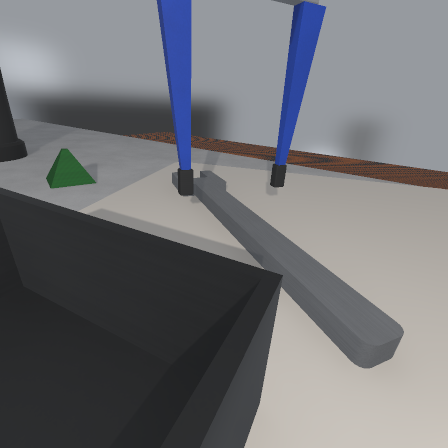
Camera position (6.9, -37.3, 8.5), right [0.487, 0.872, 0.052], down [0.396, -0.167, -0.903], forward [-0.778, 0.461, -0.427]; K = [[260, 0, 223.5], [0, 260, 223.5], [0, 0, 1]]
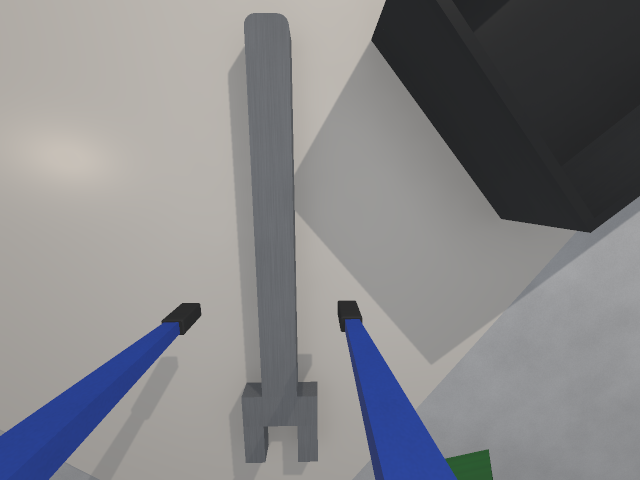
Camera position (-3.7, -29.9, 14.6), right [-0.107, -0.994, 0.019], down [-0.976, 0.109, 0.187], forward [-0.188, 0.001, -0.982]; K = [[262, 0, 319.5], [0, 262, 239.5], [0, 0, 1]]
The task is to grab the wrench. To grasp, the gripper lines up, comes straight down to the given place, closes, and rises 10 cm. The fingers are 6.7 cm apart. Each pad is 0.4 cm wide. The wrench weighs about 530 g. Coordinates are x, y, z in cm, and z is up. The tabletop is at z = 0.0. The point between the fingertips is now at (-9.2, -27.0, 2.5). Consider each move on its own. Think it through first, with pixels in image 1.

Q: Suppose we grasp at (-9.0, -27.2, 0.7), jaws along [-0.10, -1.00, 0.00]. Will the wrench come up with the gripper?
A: Open fingertips: (191, 218) and (269, 208)
Their height above the table: 0.7 cm
Way in: clear.
The fingers overlap it by 0.5 cm from their tips.
Width at the pads: 1.9 cm
Once gripped, the pads press on it head-on.
Weight: about 530 g
Center of mass: (232, 213), 0.1 cm horizontally from the middle of where it's gripped
The pads can hold that.
Answer: Yes.

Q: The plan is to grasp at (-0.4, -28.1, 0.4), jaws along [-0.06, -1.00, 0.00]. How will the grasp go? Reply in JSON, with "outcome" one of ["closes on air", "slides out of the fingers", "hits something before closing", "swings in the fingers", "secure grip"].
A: Open fingertips: (246, 296) and (349, 266)
Their height above the table: 0.4 cm
Way in: clear.
The fingers overlap it by 0.7 cm from their tips.
Width at the pads: 2.0 cm
Once gripped, the pads press on it head-on.
Weight: about 530 g
Center of mass: (232, 213), 8.7 cm horizontally from the middle of where it's gripped
That's more twist than the pads can resist.
Answer: {"outcome": "swings in the fingers"}

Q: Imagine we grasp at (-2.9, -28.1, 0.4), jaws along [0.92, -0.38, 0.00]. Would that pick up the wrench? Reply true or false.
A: Open fingertips: (258, 230) and (291, 294)
Their height above the table: 0.4 cm
Way in: a finger hits the wrench at (263, 220).
Answer: false

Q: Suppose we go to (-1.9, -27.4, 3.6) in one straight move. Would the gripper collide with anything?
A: Path of the gripper's tip: (234, 189) to (303, 210)
Height above the table: 2.5 cm to 3.6 cm
Nothing is in the way.
Answer: No.
